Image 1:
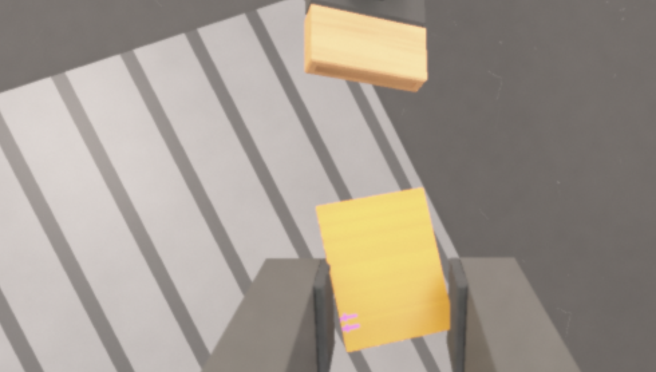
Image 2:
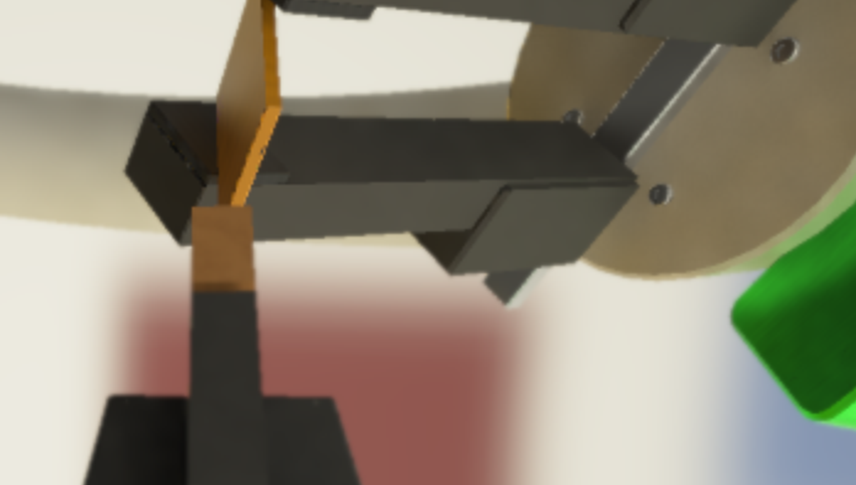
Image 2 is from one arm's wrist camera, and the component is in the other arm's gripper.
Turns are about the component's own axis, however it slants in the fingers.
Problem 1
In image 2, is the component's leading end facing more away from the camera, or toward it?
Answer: toward
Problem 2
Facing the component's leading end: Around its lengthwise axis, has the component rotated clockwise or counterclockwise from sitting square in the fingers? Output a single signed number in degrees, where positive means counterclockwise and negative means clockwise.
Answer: 8
